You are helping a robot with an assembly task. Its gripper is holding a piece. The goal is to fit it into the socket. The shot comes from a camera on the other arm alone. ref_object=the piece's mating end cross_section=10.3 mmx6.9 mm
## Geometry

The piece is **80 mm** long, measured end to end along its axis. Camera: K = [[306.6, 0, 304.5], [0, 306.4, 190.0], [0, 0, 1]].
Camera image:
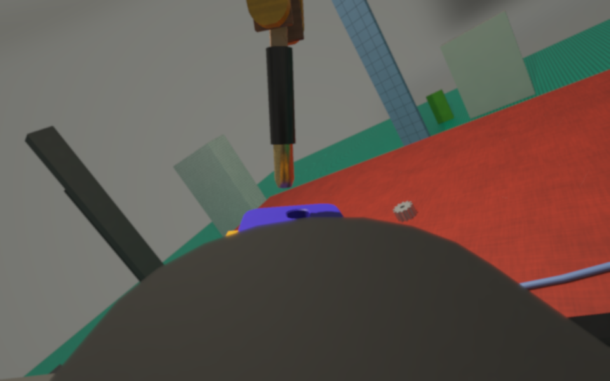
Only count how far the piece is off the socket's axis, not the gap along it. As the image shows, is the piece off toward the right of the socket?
No

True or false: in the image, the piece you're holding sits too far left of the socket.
True

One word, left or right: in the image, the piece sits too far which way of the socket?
left

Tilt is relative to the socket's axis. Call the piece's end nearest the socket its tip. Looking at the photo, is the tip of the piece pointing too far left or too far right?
It's pointing too far left.
